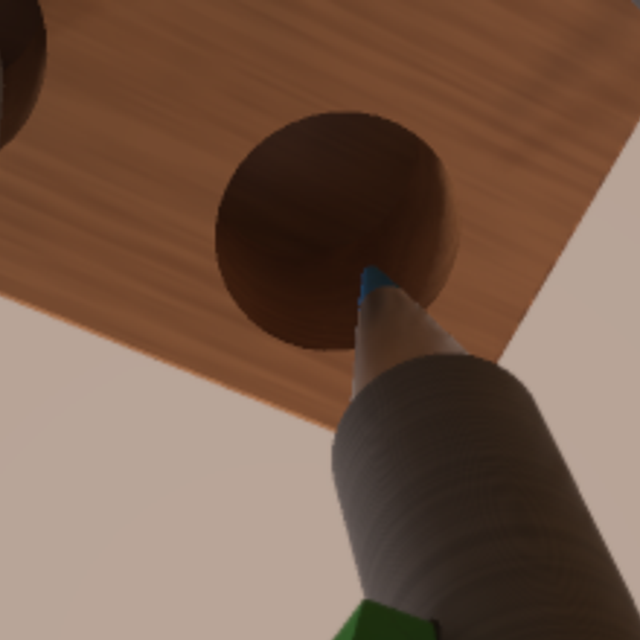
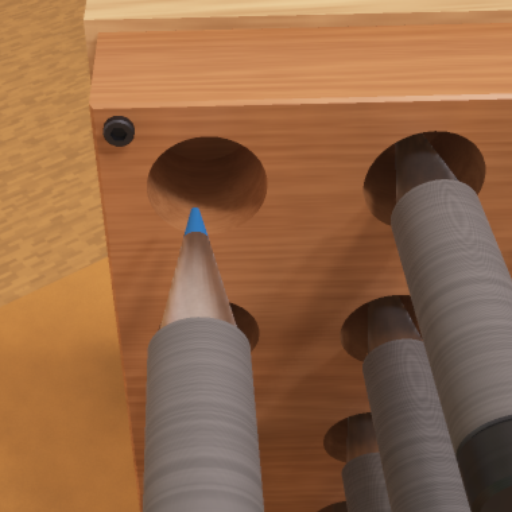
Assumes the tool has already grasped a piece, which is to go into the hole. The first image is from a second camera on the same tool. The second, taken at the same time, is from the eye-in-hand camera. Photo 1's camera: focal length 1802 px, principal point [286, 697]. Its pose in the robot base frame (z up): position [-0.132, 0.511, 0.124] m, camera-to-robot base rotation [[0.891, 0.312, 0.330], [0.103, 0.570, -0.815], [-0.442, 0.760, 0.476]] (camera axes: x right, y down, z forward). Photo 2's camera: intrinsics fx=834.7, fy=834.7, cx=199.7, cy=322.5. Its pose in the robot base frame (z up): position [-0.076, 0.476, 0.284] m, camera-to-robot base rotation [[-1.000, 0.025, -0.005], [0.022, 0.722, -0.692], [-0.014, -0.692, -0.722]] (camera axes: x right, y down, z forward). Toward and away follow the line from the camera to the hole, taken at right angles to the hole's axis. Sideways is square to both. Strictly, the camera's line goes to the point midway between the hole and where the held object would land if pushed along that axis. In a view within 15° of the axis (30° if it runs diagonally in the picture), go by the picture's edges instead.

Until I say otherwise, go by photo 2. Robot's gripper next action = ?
It's lined up and straight, so guide it straight in.
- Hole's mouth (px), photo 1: [338, 236]
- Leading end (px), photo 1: [371, 274]
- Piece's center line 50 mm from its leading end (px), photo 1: [461, 514]
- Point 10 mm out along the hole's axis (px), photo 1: [351, 272]
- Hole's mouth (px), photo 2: [207, 188]
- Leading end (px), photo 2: [195, 210]
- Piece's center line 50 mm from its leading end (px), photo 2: [200, 400]
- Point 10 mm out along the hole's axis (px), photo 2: [208, 217]
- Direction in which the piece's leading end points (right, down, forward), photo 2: [-0.02, -0.72, 0.69]
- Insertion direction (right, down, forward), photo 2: [-0.02, -0.72, 0.69]
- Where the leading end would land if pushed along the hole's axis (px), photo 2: [194, 188]
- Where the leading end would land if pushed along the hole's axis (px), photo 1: [361, 246]
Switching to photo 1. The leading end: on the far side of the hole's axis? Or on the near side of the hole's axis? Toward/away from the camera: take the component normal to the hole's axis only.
Far side
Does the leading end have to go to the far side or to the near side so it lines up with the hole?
Near side
